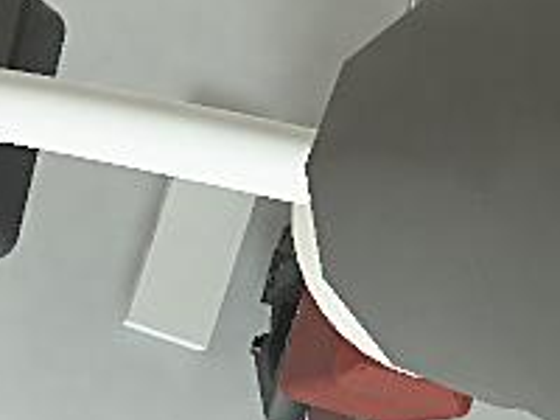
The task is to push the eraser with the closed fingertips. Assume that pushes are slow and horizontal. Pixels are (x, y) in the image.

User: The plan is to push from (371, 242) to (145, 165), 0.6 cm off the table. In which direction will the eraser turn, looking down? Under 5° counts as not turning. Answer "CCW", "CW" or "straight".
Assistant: CCW
